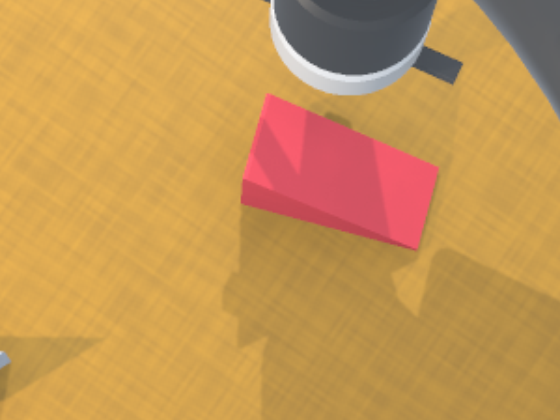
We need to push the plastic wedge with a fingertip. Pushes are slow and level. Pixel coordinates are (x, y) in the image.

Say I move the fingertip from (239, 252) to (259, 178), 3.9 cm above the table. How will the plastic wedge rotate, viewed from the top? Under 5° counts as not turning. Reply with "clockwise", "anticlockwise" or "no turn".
clockwise
